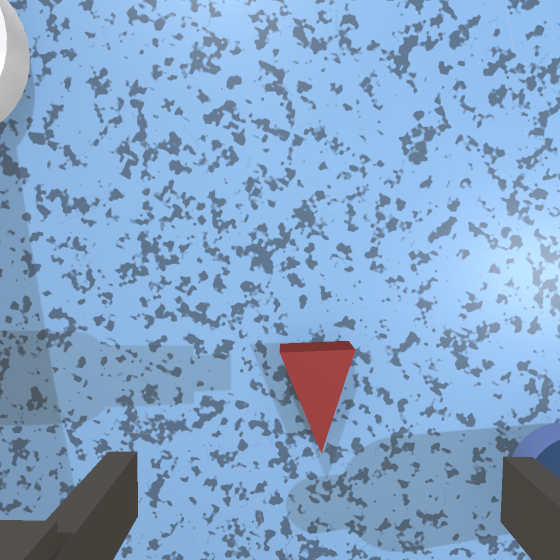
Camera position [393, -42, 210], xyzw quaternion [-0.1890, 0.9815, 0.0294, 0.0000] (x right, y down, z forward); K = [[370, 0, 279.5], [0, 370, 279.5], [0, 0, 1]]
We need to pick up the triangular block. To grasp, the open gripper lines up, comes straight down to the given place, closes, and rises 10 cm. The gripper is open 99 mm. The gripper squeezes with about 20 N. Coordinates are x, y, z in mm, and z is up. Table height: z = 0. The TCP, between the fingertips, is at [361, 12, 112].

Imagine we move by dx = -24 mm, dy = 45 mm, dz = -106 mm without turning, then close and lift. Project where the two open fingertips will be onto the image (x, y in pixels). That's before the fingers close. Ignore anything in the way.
[223, 456] and [397, 458]

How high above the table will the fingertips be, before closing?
6 mm

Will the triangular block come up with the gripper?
No.

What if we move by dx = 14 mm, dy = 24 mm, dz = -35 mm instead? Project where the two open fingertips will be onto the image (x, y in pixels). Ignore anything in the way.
[119, 470] and [383, 473]

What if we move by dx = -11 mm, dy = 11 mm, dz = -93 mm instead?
[219, 401] and [407, 404]

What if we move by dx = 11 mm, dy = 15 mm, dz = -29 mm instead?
[126, 460] and [404, 463]

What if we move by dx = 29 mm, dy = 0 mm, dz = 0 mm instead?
[39, 443] and [400, 448]
